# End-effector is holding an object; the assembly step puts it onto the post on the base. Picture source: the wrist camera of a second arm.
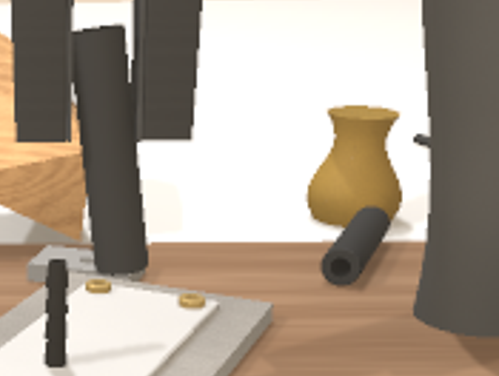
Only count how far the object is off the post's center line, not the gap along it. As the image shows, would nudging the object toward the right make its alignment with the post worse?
Yes
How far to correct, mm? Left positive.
13.3 mm
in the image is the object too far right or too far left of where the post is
too far right
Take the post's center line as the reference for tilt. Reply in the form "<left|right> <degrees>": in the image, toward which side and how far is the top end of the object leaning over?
left 8
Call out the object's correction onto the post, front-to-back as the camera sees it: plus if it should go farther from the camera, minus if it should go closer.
+9.6 mm
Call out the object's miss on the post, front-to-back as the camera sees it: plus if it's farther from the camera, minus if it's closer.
-9.6 mm
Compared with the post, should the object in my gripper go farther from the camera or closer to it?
It should go farther from the camera.
